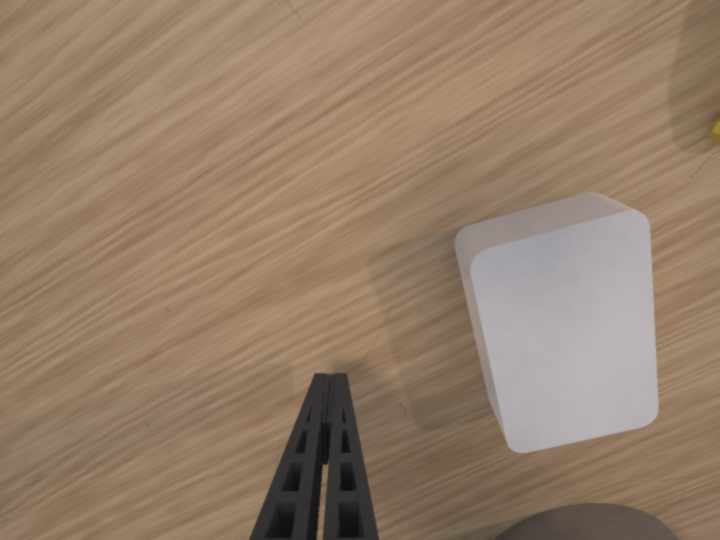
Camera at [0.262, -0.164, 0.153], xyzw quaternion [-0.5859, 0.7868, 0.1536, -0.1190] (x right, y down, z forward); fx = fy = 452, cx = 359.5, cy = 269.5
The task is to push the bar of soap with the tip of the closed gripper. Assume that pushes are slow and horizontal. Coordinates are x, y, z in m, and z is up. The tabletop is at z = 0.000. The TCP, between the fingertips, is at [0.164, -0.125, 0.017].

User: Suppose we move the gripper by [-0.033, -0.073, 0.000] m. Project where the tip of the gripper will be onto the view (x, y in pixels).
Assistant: [543, 416]

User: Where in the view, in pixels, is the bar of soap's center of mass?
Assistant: [555, 327]

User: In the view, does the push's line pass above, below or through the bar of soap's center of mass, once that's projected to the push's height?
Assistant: Below it

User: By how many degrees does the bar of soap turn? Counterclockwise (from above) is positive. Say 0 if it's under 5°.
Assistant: 26
